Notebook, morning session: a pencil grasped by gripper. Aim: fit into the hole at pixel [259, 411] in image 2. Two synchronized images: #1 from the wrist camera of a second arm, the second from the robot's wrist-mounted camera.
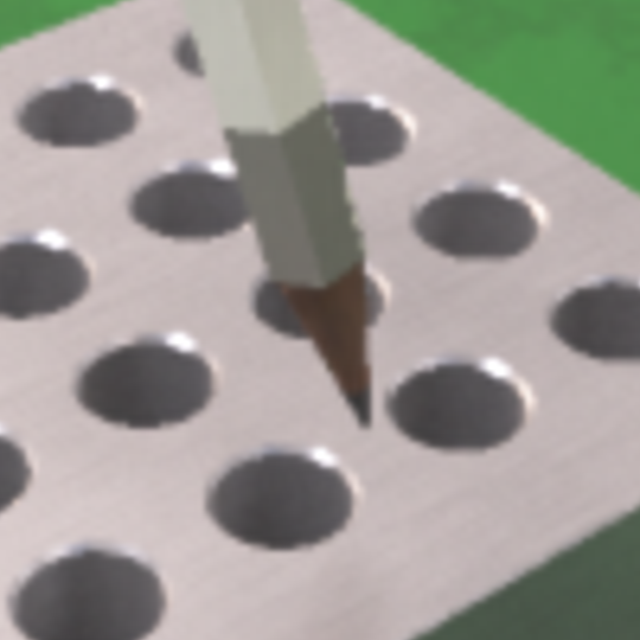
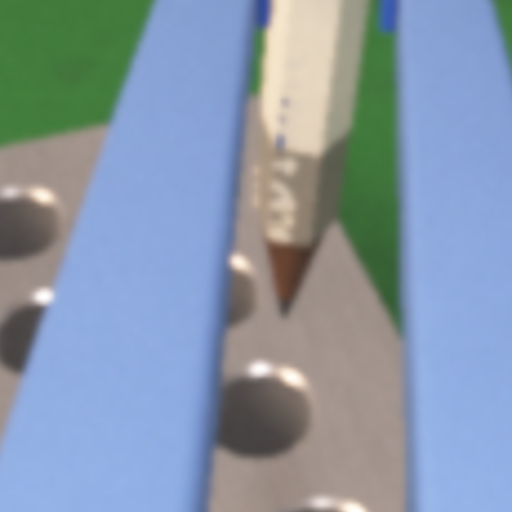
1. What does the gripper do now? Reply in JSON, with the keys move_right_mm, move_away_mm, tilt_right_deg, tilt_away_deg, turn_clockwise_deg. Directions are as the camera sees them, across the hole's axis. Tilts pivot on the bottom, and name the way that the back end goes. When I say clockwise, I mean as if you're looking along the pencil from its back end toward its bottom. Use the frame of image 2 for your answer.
{"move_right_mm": -2.8, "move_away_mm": -6.9, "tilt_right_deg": -3, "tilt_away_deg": 14, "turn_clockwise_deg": 0}
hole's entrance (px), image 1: (283, 495)
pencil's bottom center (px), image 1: (366, 424)
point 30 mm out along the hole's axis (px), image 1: (280, 229)
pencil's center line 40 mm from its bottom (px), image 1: (266, 83)
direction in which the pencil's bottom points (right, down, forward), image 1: [0.19, 0.67, 0.72]
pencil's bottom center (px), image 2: (284, 315)
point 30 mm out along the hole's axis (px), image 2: (262, 223)
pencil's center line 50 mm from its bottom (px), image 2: (313, 52)
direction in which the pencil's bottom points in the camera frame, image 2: [-0.13, 0.72, 0.68]
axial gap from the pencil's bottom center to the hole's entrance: 8.9 mm
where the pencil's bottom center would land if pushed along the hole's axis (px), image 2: (282, 367)
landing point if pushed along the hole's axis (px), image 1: (364, 498)
